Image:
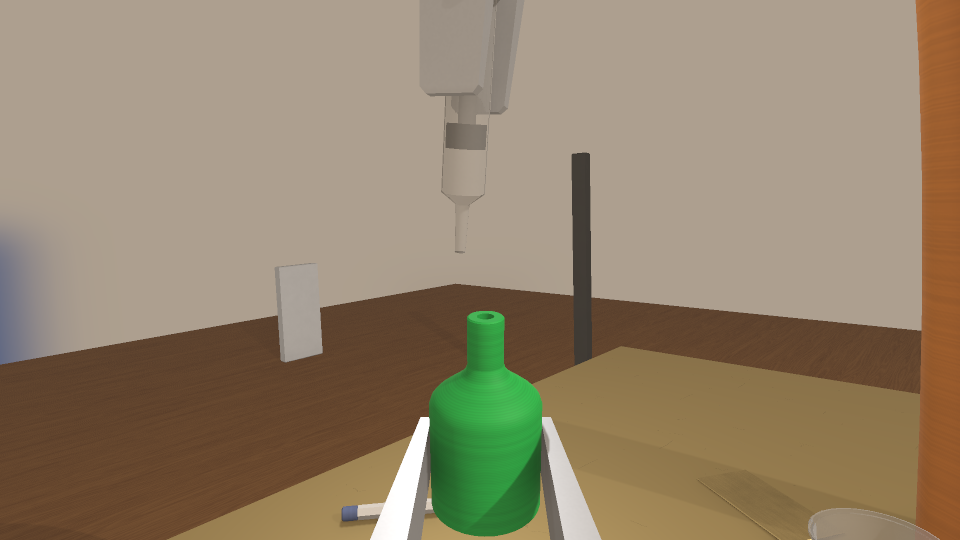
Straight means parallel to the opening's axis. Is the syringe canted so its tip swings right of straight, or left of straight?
Left
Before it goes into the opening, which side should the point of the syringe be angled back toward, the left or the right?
It should be angled back toward the right.
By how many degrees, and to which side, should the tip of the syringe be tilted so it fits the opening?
4° to the right
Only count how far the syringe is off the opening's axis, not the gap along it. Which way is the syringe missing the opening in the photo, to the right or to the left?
It's missing it to the left.
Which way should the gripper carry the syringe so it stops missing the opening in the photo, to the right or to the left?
It should carry it to the right.
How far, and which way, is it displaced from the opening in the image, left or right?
6.6 mm left
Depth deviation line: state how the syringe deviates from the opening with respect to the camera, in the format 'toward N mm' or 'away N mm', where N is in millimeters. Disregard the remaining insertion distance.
away 2.3 mm
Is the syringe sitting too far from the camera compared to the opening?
Yes
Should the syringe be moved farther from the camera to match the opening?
No
